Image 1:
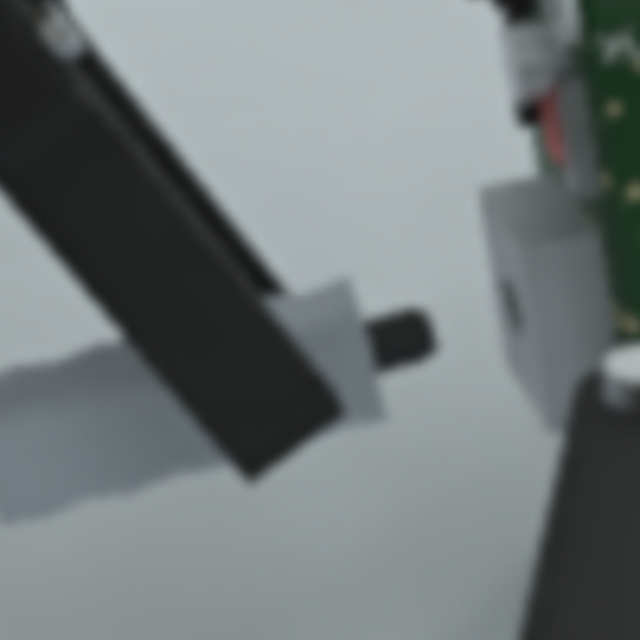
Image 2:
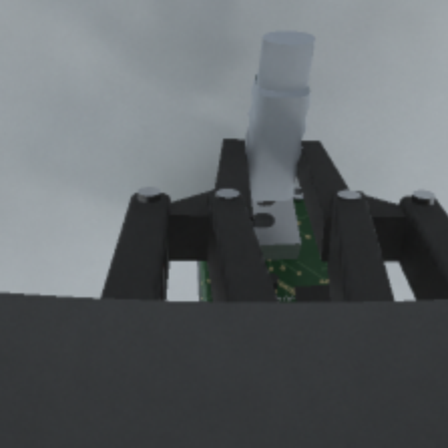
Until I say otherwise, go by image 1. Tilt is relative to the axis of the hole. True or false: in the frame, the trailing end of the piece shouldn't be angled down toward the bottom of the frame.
True
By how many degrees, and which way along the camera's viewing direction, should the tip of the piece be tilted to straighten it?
4° away from the camera
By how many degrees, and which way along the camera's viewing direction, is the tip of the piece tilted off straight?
4° toward the camera
